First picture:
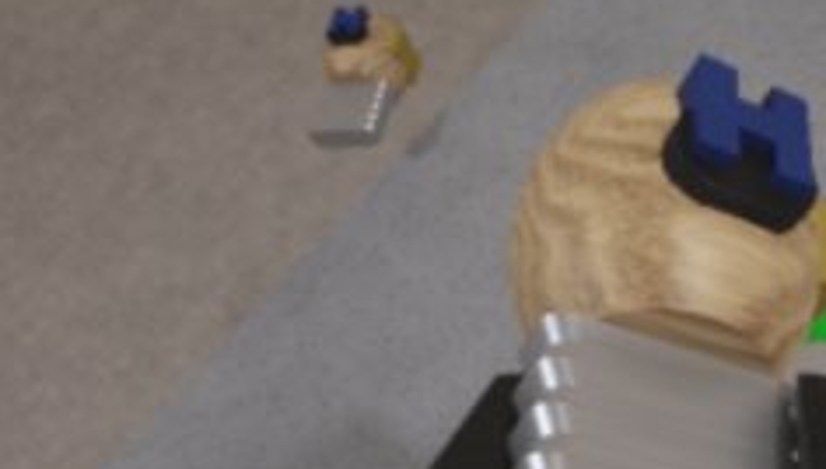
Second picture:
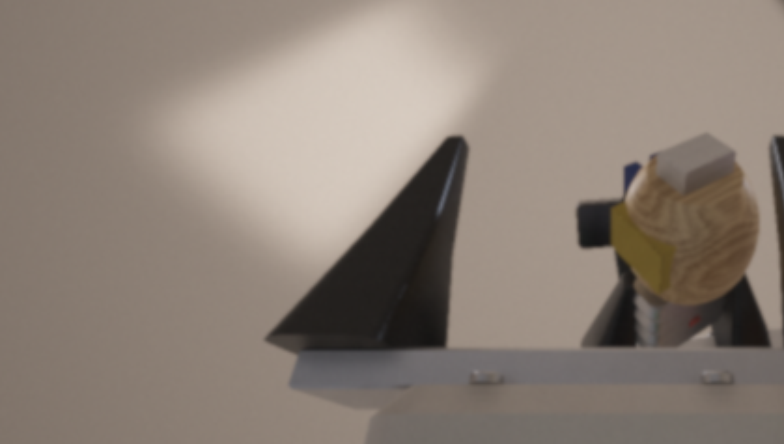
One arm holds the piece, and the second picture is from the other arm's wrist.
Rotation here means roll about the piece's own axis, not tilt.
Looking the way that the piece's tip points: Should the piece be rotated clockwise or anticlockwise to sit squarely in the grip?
anticlockwise
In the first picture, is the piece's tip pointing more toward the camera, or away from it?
away
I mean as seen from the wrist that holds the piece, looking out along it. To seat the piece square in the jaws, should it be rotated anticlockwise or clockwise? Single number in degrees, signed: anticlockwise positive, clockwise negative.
29
